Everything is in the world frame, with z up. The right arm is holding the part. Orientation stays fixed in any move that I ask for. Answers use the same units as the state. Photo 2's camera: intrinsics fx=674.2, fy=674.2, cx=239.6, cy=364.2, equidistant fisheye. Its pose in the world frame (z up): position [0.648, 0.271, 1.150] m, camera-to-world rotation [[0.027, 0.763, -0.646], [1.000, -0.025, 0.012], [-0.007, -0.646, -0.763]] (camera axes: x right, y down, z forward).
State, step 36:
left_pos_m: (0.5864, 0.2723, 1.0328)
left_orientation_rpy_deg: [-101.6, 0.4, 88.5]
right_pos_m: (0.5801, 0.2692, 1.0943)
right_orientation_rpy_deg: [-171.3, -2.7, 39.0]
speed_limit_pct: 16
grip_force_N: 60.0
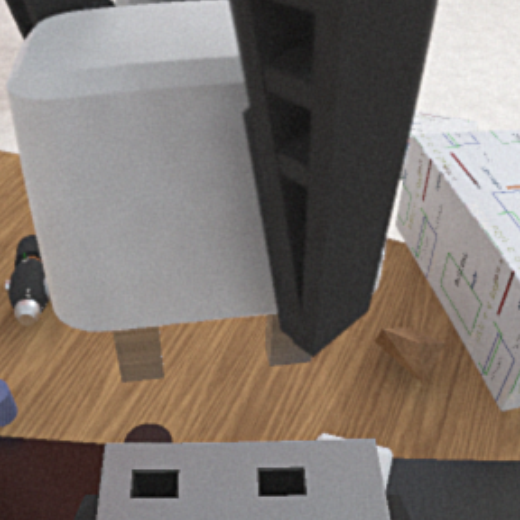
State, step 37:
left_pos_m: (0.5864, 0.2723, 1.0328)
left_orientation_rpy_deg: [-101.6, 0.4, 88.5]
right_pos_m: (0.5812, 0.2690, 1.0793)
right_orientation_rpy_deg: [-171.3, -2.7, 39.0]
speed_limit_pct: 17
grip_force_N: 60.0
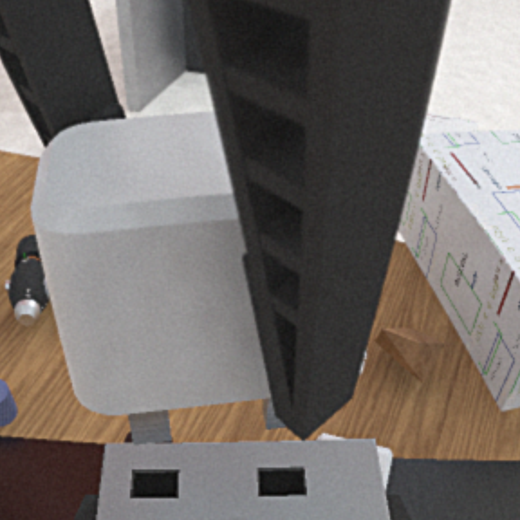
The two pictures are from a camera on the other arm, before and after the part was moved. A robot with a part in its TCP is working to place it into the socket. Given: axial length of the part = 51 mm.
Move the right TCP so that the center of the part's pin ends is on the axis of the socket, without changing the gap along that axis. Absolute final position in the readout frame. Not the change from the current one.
(0.5860, 0.2688, 1.0796)

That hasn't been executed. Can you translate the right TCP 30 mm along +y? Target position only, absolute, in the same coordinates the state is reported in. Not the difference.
(0.5812, 0.2990, 1.0793)

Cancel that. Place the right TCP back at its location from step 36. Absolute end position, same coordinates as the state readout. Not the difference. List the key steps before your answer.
Now at (0.5812, 0.2690, 1.0793)
Move by (-0.0011, 0.0002, 0.0150)
x: 0.5812 - 0.0011 = 0.5801
y: 0.2690 + 0.0002 = 0.2692
z: 1.0793 + 0.0150 = 1.0943
Answer: (0.5801, 0.2692, 1.0943)
